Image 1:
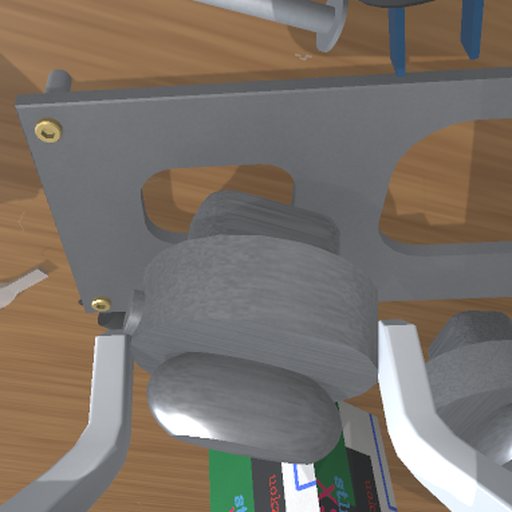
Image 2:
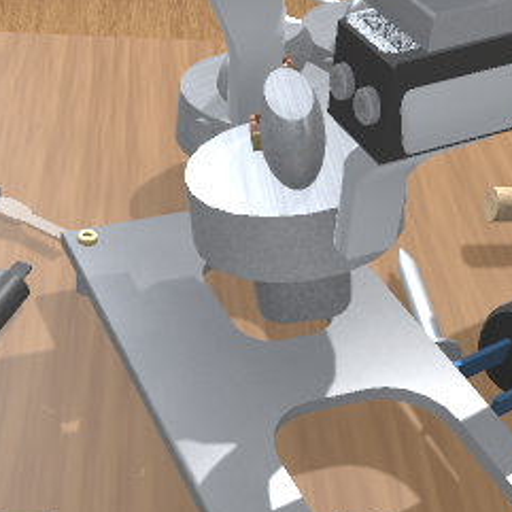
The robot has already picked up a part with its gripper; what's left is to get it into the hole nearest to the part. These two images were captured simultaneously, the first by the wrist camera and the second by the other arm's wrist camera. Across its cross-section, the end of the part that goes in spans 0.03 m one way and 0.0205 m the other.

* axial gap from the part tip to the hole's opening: 8.6 mm
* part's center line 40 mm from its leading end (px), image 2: (290, 123)
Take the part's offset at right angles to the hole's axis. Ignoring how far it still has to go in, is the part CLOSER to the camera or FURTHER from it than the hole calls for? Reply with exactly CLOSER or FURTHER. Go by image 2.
CLOSER
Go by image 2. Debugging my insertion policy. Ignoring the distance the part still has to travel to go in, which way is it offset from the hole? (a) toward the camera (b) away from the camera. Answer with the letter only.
a
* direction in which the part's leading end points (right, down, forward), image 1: [0.14, -0.87, 0.47]
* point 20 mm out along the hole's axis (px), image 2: (279, 223)
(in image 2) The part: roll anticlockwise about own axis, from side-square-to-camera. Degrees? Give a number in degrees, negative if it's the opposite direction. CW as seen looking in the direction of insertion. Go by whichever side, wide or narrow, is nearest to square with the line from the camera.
6
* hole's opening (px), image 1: (218, 207)
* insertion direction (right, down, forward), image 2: [-0.01, 0.70, 0.71]
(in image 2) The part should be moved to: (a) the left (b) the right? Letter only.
a
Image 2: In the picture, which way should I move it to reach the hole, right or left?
left
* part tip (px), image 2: (299, 285)
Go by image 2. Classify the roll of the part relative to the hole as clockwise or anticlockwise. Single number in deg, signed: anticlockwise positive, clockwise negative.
-20
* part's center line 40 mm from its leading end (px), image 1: (245, 412)
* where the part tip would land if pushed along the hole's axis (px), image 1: (260, 197)
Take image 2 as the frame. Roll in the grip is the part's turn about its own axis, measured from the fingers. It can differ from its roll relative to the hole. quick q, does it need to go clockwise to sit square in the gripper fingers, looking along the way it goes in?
no
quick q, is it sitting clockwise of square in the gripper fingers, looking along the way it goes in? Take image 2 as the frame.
yes
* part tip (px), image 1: (263, 226)
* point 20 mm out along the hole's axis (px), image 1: (221, 277)
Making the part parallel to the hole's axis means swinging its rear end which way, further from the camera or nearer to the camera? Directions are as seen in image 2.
nearer
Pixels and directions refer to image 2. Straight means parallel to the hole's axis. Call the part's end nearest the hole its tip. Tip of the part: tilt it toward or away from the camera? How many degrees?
Away, 2°
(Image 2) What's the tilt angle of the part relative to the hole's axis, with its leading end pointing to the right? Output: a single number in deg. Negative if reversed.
13
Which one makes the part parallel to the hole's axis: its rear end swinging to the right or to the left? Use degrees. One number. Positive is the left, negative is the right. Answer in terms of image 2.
-13
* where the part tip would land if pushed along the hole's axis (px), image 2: (292, 314)
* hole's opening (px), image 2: (265, 292)
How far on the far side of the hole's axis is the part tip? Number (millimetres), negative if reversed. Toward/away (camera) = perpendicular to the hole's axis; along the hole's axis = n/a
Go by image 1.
-2.0
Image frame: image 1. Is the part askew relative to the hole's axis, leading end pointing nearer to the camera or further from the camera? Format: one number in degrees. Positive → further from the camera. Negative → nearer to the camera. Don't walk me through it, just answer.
-10
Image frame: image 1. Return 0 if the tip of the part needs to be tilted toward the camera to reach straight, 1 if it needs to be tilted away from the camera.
1
